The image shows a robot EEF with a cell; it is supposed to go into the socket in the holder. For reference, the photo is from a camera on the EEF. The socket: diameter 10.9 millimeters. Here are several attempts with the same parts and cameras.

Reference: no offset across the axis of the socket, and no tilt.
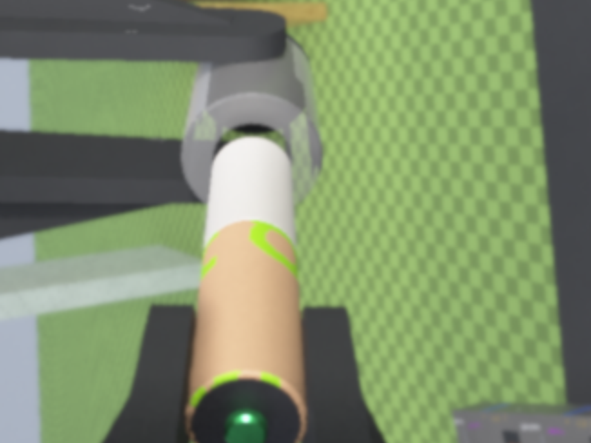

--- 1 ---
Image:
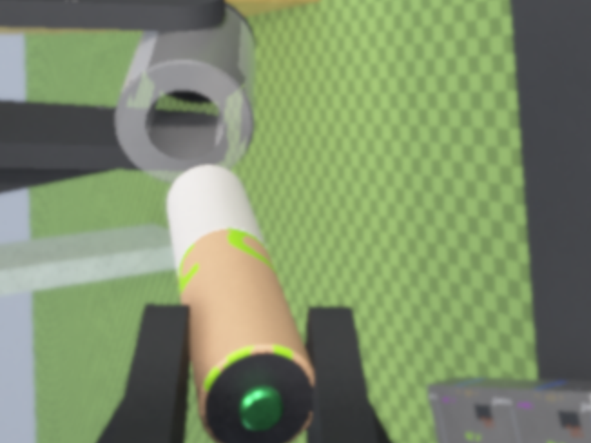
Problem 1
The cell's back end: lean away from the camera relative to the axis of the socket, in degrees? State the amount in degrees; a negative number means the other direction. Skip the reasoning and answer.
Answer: -10

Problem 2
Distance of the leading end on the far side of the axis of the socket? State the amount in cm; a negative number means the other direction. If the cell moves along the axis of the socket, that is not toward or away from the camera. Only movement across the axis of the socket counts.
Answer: 0.65

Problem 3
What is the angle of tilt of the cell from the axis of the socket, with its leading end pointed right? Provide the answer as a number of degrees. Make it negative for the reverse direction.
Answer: -8

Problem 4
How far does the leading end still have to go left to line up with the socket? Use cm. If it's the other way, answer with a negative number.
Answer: 0.45
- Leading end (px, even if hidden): [206, 201]
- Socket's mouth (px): [184, 125]

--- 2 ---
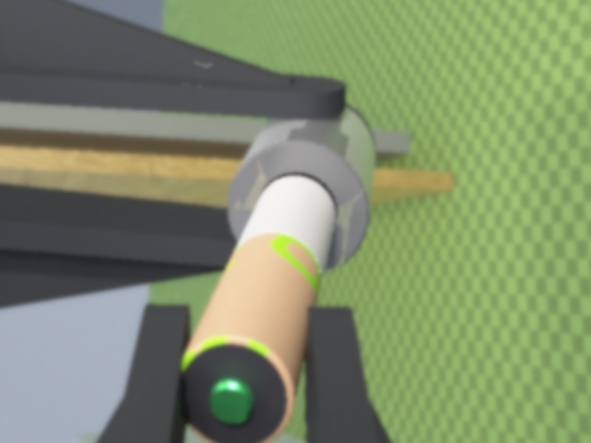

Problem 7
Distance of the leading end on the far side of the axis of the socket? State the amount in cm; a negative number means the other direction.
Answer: 0.00

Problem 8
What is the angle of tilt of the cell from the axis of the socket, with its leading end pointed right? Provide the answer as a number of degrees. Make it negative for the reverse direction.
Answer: 0
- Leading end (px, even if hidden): [296, 213]
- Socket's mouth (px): [297, 211]

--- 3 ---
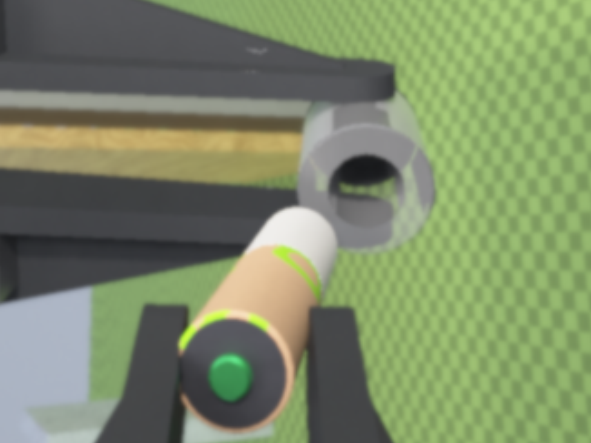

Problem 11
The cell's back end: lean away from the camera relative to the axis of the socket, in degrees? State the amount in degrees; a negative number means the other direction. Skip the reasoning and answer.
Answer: -11

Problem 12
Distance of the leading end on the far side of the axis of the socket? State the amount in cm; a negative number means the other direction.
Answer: 0.53

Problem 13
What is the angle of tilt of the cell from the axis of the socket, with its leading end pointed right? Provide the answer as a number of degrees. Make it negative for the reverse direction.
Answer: 5

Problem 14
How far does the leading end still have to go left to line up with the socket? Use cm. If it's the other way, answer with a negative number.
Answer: -0.92
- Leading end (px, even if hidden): [298, 246]
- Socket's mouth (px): [366, 191]

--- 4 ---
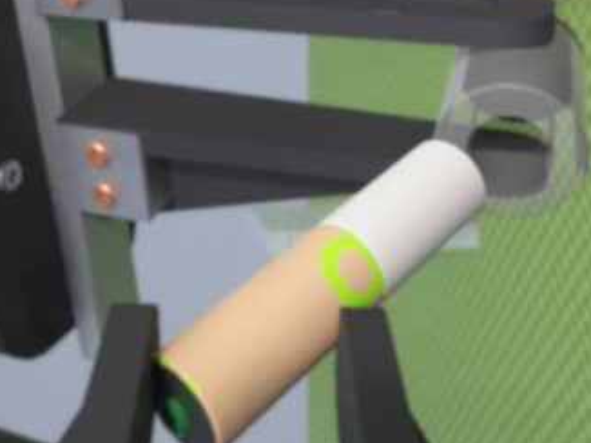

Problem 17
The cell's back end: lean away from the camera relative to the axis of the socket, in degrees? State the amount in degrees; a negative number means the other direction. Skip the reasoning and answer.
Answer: 7

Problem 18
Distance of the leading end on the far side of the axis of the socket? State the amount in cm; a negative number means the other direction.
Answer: 0.05

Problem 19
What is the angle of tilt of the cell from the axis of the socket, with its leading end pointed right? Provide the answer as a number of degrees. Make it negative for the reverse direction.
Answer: 26

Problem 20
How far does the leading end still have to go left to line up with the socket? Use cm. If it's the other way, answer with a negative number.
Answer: -0.67
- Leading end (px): [449, 178]
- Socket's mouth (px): [509, 154]

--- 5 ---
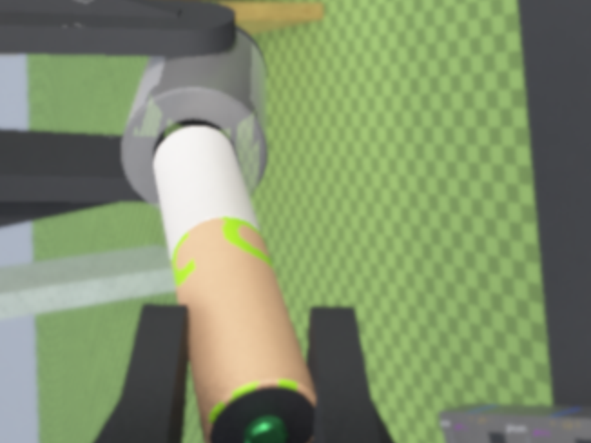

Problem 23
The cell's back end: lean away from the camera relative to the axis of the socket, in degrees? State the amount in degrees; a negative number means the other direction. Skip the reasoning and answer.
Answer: 2

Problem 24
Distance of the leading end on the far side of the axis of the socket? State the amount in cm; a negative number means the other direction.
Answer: 0.00

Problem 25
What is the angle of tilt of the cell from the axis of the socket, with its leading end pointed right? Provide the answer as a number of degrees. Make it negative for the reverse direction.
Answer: -12

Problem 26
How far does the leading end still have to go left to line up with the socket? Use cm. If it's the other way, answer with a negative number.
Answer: 0.01
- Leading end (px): [194, 160]
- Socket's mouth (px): [194, 156]

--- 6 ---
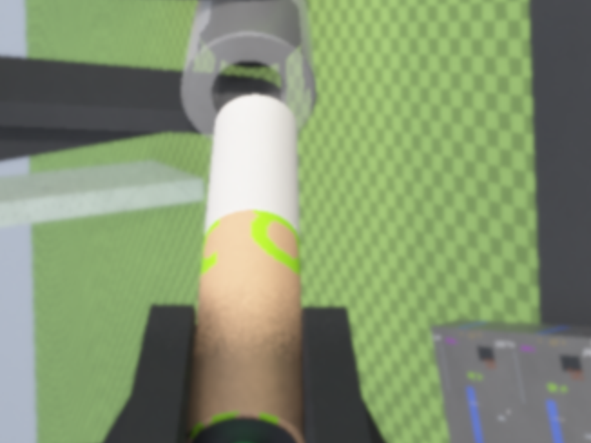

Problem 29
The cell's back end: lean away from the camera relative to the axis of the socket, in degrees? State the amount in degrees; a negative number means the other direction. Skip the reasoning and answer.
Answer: 9

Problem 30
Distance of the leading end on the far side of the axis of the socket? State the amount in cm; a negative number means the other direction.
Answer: -0.24

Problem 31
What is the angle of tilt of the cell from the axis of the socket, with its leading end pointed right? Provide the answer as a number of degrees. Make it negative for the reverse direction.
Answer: 0

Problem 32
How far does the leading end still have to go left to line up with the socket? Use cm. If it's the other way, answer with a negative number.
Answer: 0.11
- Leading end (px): [256, 126]
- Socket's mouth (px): [249, 94]
